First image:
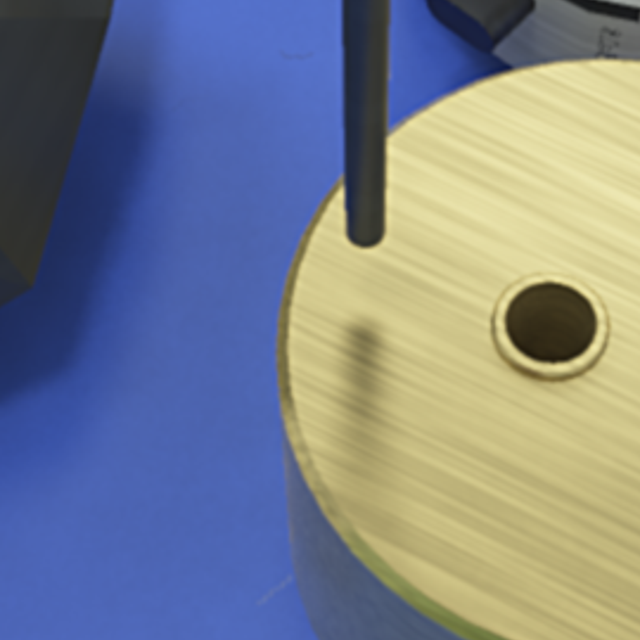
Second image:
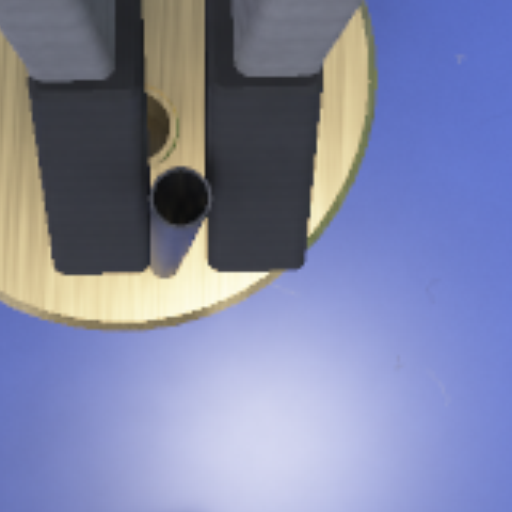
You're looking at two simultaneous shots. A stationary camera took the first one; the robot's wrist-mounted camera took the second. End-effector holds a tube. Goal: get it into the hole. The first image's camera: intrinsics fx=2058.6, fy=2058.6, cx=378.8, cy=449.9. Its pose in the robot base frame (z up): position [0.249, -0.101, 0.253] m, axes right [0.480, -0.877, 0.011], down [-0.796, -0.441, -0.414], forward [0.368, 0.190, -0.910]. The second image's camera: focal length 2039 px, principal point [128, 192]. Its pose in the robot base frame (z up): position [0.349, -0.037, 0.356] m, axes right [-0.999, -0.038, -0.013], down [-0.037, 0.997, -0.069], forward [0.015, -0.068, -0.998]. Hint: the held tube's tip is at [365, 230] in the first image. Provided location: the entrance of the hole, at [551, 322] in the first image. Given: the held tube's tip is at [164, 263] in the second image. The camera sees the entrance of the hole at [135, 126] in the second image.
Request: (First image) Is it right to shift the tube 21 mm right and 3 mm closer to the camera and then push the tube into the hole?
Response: Yes. It's already straight, so go ahead.
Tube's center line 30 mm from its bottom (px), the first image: [365, 67]
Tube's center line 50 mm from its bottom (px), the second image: [168, 250]
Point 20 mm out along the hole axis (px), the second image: [134, 112]
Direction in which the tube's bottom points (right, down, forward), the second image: [0.01, 0.07, 1.00]
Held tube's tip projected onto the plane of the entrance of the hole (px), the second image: [164, 265]
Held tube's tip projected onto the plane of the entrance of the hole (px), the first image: [364, 278]
